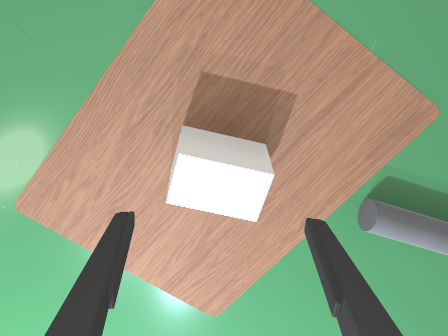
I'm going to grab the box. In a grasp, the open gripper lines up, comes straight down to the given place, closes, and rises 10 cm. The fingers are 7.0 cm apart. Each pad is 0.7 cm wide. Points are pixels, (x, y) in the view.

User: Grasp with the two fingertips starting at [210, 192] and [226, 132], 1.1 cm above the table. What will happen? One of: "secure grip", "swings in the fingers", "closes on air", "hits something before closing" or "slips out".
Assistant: secure grip
